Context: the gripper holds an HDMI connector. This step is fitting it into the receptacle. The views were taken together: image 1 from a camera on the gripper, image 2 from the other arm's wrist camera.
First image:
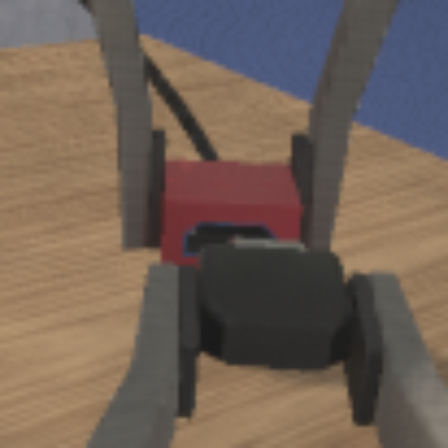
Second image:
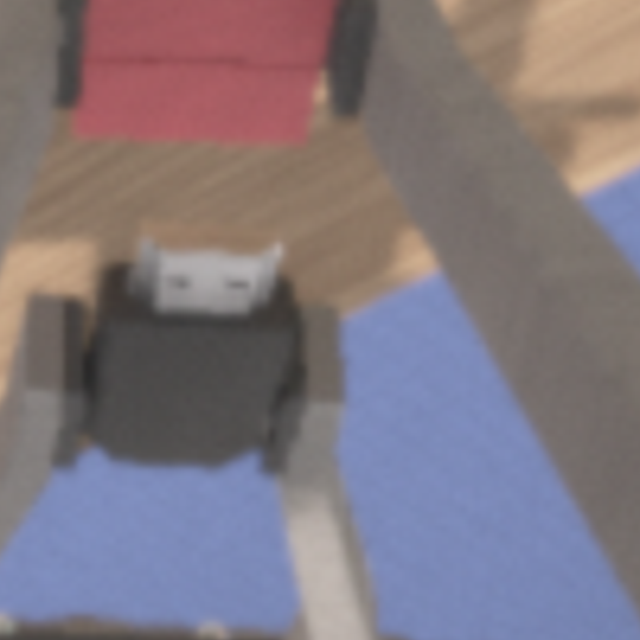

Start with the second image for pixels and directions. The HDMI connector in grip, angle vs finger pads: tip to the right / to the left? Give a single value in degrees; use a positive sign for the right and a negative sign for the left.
2
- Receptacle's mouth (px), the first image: (230, 240)
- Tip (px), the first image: (265, 253)
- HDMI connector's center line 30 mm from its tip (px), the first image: (274, 331)
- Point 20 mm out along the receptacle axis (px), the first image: (238, 285)
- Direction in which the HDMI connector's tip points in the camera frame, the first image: [0.05, -0.42, 0.90]
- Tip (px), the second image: (211, 238)
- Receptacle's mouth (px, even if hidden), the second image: (186, 95)
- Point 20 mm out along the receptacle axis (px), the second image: (166, 233)
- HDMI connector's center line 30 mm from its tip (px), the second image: (172, 418)
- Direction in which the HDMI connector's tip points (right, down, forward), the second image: [0.05, -0.71, -0.71]
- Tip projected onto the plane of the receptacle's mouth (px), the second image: (230, 125)
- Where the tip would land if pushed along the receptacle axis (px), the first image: (257, 218)
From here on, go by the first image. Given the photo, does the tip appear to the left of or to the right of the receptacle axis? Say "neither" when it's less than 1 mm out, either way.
Right
